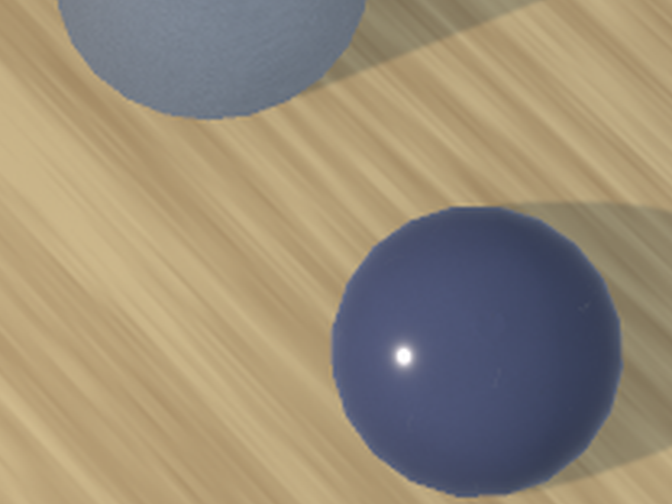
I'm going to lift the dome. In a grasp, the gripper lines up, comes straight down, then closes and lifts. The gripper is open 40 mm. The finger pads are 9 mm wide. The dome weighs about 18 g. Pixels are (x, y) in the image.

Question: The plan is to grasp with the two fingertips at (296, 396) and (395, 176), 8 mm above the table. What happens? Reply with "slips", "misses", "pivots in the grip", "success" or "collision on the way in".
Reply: slips
